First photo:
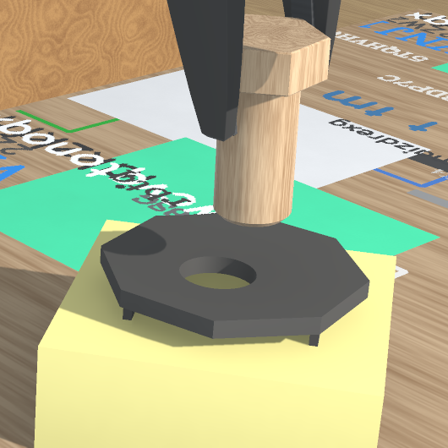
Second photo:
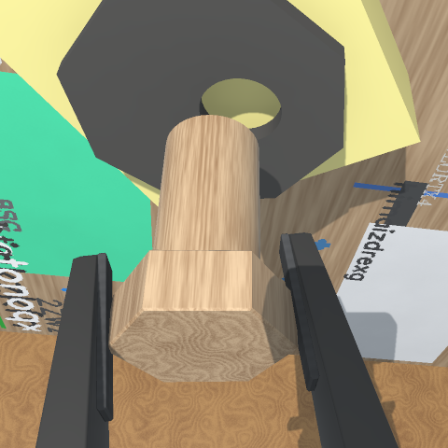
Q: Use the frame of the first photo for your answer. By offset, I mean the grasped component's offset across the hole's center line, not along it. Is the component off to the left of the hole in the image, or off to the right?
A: It's off to the right.
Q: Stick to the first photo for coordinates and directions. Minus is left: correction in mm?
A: -9.5 mm
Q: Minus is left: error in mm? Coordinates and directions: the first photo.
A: 9.5 mm
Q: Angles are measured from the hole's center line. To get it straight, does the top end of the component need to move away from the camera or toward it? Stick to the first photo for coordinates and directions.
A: Away
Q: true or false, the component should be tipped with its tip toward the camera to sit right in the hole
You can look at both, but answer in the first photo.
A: true
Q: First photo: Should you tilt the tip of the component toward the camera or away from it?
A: toward
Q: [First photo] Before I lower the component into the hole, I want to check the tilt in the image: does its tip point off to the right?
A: Yes
